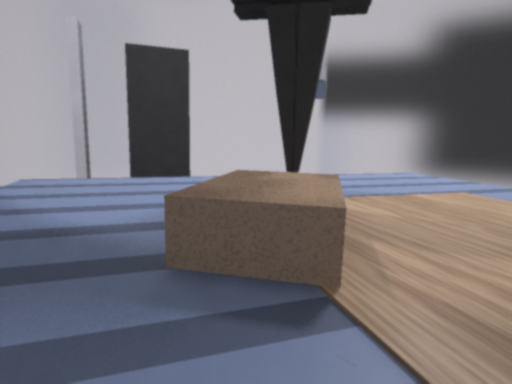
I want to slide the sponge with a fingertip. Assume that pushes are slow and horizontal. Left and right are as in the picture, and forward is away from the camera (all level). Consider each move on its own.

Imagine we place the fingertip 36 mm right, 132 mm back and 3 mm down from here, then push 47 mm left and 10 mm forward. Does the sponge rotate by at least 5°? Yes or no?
Yes

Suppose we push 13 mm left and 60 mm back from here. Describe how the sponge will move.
It slides along with almost no turn.

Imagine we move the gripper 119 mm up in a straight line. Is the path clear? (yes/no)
yes
